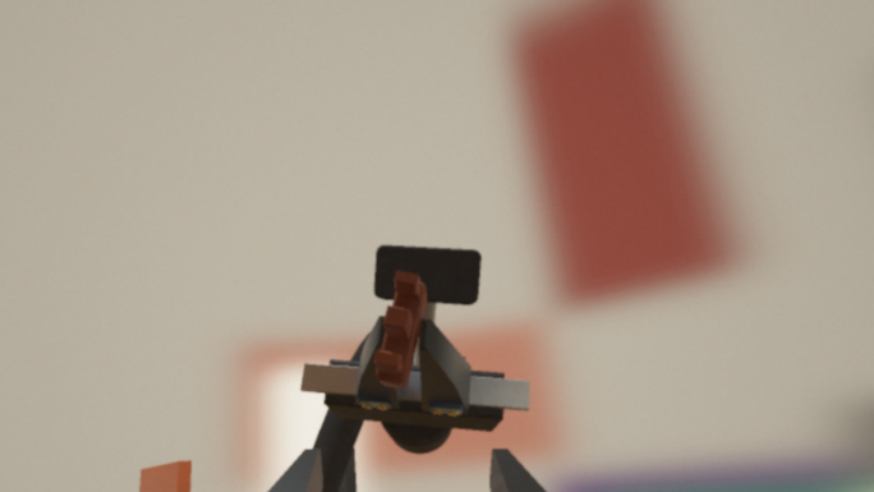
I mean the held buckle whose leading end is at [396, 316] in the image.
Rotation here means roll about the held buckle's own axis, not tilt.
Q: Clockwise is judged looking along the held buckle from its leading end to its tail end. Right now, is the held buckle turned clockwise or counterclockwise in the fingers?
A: Clockwise
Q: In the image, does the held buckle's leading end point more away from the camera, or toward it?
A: Toward
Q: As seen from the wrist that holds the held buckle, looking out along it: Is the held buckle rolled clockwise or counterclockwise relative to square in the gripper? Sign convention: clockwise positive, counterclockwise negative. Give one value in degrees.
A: -8
